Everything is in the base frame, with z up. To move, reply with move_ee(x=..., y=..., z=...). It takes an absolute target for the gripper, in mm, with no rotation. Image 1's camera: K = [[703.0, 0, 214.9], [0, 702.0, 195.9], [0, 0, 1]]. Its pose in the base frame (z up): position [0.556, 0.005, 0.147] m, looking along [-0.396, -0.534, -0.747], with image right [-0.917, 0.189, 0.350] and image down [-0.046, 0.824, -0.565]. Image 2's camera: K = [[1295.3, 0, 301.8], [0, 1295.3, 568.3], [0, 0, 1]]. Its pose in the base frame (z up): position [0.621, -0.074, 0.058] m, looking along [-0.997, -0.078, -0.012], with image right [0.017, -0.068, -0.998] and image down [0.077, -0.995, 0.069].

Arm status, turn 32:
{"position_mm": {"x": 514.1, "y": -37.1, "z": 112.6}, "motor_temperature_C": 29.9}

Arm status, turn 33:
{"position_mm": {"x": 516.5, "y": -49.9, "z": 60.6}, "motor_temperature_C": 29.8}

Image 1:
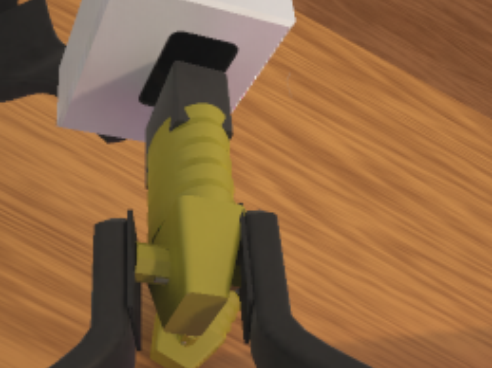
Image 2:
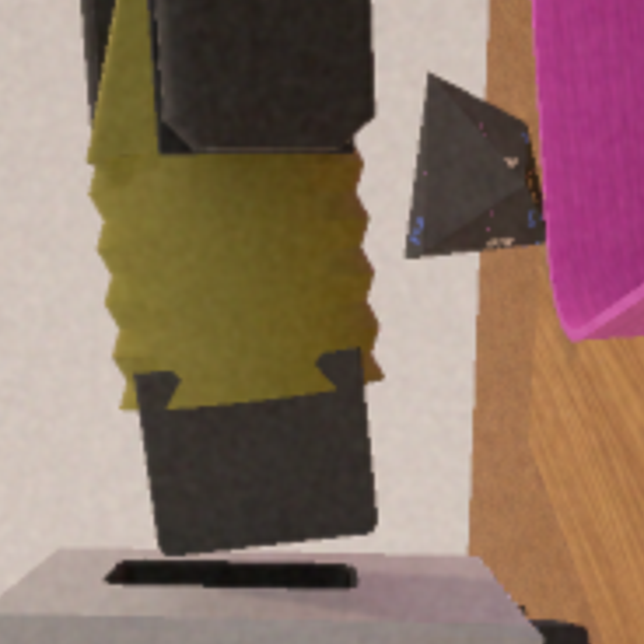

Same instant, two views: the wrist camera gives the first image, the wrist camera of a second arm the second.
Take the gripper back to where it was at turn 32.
move_ee(x=514.1, y=-37.1, z=112.6)

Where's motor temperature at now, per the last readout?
29.8 C
